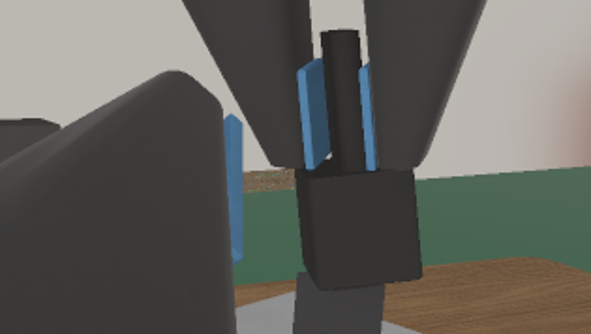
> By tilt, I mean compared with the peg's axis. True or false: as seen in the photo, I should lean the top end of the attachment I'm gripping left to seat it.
False
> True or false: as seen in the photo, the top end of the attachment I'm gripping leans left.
True
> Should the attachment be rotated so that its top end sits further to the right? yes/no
yes
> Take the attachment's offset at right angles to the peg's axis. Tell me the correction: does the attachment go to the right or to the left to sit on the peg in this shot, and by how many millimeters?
To the left, 3 millimeters
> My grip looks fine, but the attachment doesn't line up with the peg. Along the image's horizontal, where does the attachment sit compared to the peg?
To the right of it.
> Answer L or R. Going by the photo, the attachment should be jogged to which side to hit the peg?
L
